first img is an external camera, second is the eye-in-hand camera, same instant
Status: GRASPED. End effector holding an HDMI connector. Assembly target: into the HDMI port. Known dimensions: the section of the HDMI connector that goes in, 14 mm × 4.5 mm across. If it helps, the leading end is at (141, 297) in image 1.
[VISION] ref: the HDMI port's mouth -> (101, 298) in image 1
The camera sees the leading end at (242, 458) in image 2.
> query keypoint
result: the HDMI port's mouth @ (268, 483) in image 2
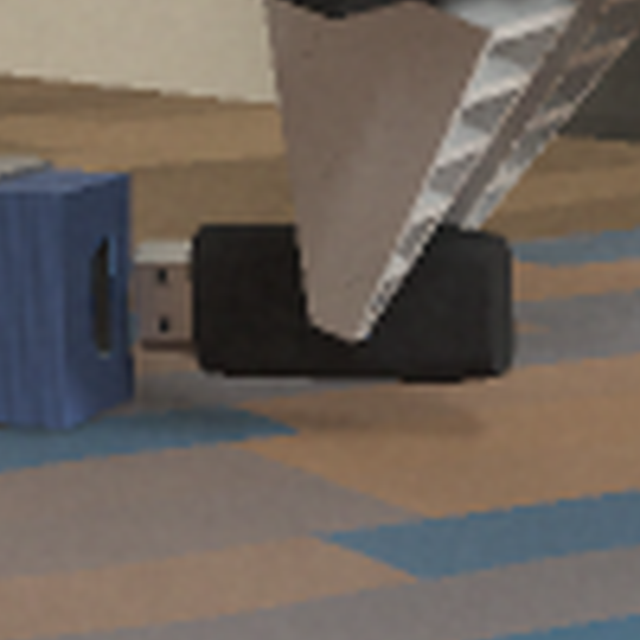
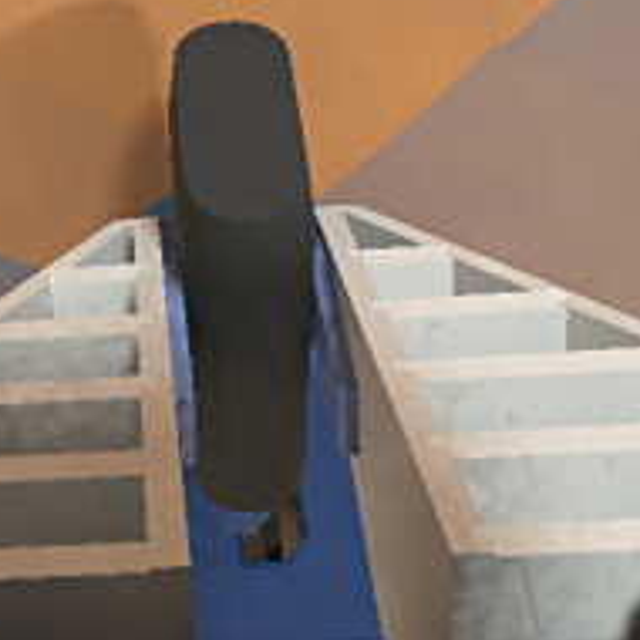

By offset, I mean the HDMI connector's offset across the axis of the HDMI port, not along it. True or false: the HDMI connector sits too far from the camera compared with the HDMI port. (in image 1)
True
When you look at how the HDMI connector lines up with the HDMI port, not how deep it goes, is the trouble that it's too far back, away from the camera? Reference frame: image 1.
Yes
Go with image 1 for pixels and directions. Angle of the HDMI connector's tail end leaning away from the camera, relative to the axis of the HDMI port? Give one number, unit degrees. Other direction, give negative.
-2
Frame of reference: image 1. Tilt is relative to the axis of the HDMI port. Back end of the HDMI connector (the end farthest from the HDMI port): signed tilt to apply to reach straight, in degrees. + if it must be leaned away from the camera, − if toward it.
2°
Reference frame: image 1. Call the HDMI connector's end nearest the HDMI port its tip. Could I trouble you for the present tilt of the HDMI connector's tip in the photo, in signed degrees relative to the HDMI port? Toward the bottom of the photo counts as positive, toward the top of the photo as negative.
+2°
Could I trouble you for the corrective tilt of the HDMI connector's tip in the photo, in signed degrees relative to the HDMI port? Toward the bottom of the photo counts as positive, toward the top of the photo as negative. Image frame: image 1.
-2°
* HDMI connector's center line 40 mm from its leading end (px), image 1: (439, 304)
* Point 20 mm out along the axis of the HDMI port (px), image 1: (248, 306)
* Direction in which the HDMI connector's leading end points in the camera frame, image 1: [-0.87, -0.03, 0.49]
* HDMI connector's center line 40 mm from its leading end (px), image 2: (239, 185)
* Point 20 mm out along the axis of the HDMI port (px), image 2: (261, 359)
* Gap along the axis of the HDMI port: 4.5 mm
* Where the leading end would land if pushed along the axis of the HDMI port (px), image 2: (243, 484)
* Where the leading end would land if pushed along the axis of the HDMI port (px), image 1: (108, 295)
